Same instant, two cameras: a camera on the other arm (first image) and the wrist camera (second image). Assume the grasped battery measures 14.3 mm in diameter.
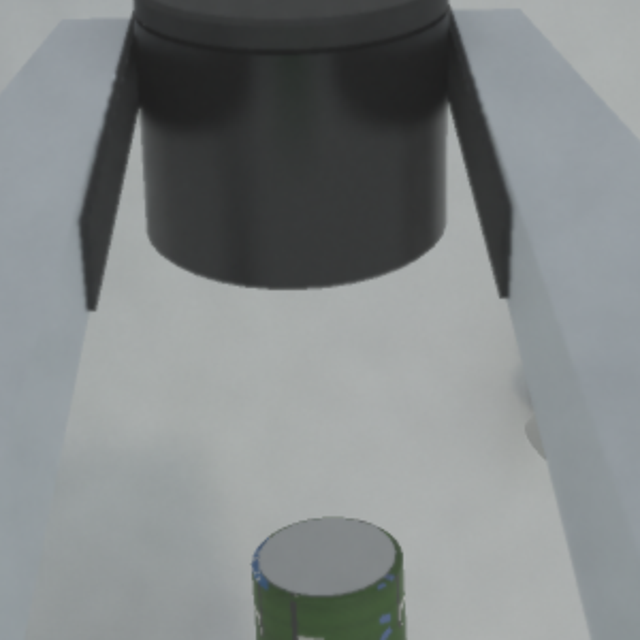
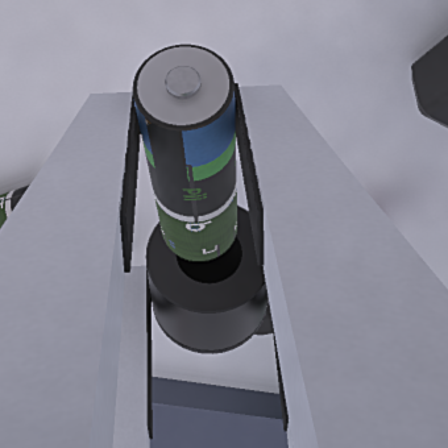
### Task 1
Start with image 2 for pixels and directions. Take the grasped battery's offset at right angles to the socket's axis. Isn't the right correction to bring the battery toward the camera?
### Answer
No
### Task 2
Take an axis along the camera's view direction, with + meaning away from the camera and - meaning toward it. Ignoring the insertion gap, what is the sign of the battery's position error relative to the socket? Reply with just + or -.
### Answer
-
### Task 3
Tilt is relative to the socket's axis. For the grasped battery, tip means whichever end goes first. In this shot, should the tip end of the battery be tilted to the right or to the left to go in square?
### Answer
It should be tilted to the left.
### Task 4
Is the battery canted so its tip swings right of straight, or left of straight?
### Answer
Right
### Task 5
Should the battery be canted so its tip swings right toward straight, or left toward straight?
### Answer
Left
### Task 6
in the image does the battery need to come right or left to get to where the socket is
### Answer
right
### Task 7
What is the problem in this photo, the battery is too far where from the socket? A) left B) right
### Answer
A
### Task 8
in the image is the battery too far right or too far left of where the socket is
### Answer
too far left
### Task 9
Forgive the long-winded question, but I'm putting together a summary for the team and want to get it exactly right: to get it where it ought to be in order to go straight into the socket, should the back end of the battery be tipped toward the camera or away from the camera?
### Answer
Away
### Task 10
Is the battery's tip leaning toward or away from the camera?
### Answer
It's leaning away from the camera.
